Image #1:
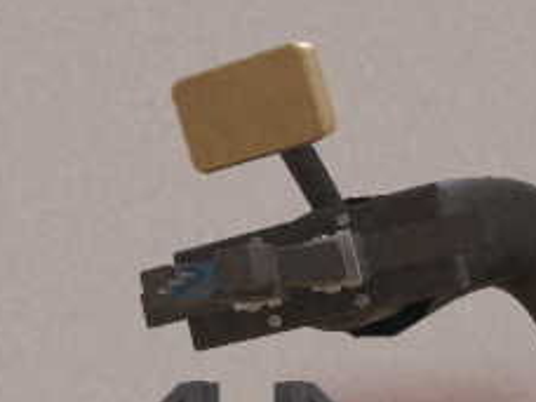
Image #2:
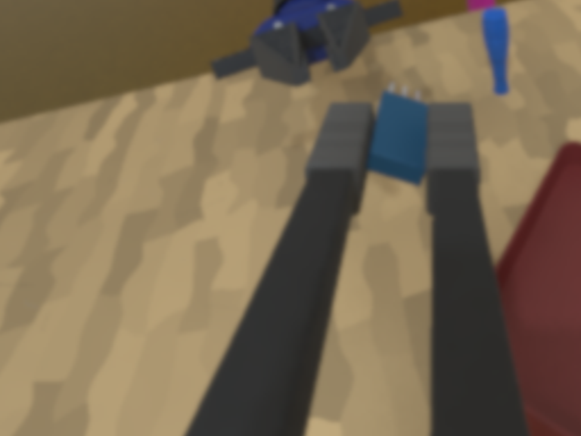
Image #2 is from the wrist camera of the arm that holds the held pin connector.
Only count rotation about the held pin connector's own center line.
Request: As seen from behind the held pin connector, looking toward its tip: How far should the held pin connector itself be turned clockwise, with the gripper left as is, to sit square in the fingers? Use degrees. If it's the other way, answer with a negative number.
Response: -20
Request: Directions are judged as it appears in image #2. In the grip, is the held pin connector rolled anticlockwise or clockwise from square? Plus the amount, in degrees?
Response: Clockwise, 20°
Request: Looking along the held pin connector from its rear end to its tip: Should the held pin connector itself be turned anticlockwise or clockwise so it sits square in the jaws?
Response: Anticlockwise
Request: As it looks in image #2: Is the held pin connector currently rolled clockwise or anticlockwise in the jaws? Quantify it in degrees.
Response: Clockwise, 20°
